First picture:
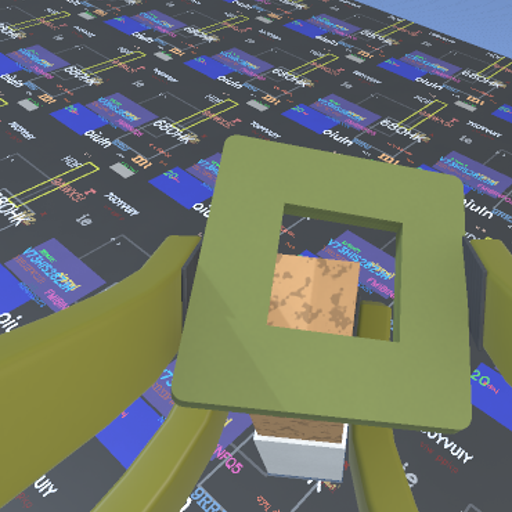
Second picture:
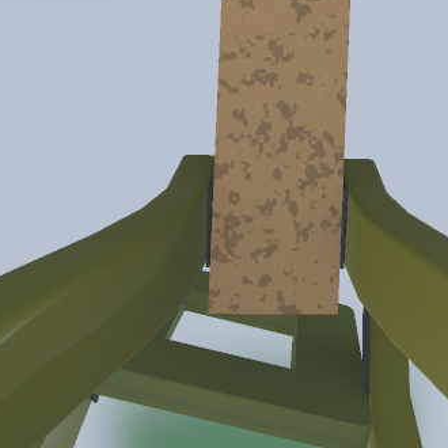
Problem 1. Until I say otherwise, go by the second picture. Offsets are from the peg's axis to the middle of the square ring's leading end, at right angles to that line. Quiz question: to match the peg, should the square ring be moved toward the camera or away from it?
Toward it

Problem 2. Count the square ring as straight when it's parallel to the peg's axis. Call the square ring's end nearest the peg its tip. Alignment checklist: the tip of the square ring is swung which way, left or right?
right

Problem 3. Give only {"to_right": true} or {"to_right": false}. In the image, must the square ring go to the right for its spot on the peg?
{"to_right": true}

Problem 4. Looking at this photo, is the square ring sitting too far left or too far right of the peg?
It's sitting too far left.
